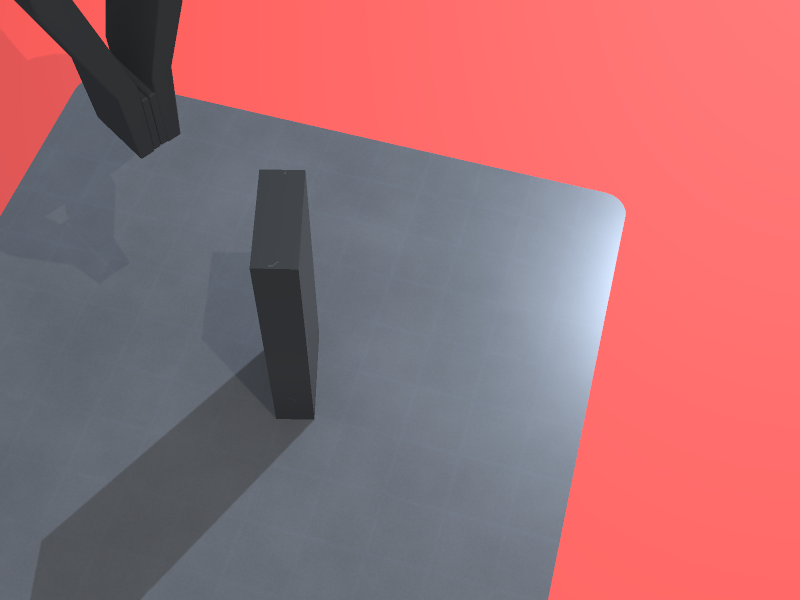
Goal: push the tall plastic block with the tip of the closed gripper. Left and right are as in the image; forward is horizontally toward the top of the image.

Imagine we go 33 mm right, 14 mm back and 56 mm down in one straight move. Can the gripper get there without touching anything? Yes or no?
No
